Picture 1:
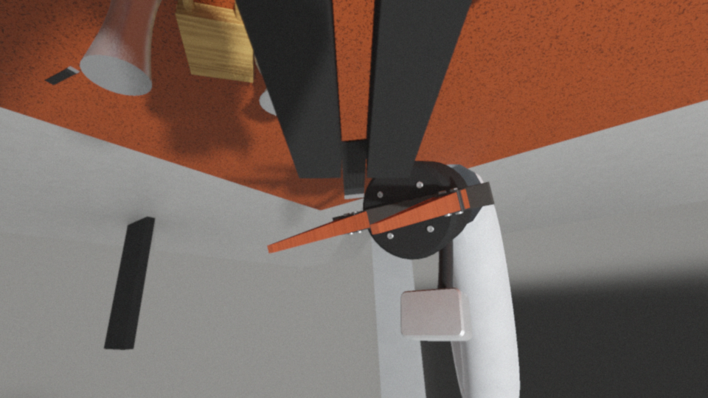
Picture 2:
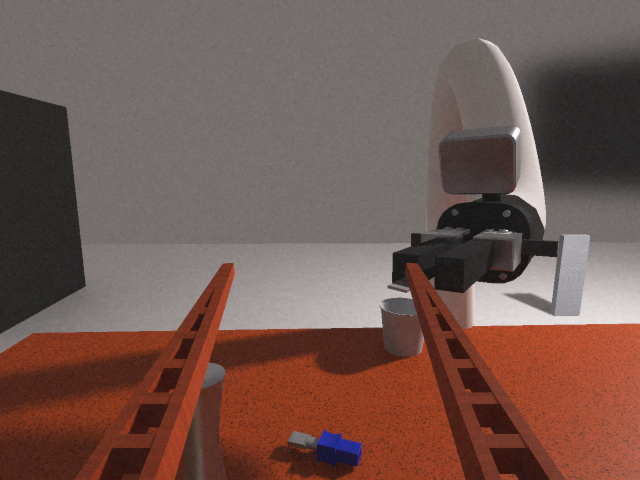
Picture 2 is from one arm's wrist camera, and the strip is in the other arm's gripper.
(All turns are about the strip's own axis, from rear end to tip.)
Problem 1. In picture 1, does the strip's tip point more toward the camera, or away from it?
Away
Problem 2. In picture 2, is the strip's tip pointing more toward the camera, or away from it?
Toward
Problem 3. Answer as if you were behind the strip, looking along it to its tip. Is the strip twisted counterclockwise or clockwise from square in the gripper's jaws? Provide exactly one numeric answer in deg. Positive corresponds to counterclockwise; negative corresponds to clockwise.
+6.2
